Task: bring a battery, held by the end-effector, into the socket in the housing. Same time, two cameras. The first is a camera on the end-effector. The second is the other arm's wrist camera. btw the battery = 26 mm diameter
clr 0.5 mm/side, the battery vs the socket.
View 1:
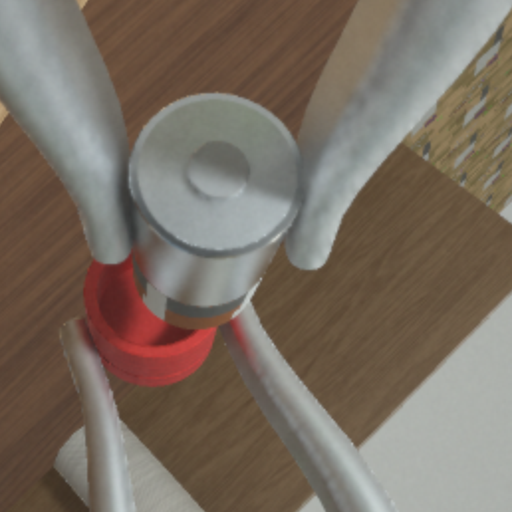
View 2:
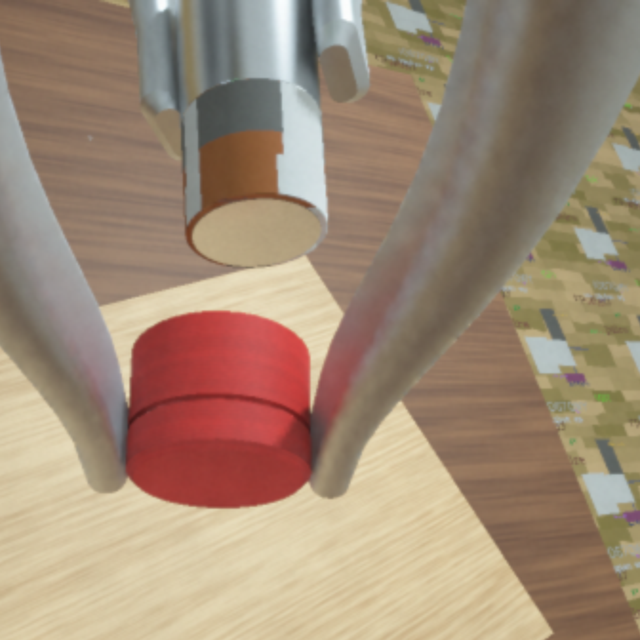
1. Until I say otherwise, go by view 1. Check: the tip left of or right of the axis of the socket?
right
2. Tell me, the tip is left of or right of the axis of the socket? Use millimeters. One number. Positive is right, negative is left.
8
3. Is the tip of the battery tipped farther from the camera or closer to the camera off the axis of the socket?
farther
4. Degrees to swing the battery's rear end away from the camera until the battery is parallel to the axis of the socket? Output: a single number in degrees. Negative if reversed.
9.3
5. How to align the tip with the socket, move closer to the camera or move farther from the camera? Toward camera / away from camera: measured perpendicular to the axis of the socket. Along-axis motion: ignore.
farther
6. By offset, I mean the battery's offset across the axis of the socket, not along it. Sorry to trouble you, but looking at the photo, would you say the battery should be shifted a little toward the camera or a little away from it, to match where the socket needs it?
away
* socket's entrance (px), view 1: (154, 290)
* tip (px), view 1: (195, 268)
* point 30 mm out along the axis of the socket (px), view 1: (158, 229)
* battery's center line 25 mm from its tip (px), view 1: (204, 229)
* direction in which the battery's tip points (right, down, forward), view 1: [-0.08, 0.21, 0.97]
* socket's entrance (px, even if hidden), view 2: (220, 359)
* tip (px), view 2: (256, 235)
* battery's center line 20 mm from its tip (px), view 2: (251, 131)
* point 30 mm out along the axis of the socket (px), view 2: (223, 218)
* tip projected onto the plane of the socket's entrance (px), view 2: (255, 340)
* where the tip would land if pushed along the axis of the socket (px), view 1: (188, 308)
